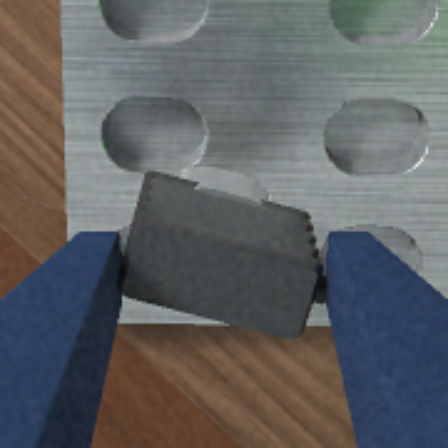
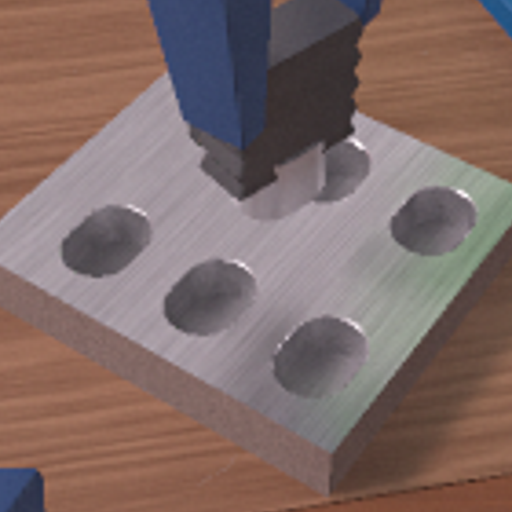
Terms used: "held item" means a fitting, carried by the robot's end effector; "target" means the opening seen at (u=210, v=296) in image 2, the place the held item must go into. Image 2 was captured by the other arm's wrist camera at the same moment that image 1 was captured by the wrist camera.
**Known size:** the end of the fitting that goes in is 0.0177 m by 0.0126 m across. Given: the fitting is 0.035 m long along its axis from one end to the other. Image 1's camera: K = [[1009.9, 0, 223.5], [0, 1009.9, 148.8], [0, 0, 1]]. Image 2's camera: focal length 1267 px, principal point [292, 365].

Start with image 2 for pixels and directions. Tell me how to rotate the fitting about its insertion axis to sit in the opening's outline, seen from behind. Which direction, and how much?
Counterclockwise, 15 degrees
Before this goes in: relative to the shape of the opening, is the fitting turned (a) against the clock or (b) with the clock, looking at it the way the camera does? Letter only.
b
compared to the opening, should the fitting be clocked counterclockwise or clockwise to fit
counterclockwise
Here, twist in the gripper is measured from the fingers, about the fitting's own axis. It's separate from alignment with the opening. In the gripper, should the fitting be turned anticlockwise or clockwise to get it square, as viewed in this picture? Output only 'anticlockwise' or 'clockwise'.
anticlockwise
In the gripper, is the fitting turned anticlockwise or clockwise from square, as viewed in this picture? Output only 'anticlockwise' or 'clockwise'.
clockwise
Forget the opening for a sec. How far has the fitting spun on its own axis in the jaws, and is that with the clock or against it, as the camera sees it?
16 degrees with the clock
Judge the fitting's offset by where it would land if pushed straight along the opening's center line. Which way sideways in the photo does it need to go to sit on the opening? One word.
left
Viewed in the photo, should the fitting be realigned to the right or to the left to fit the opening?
Left
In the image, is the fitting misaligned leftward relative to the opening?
No
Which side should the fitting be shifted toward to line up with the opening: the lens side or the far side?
the lens side
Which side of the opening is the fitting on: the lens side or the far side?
the far side
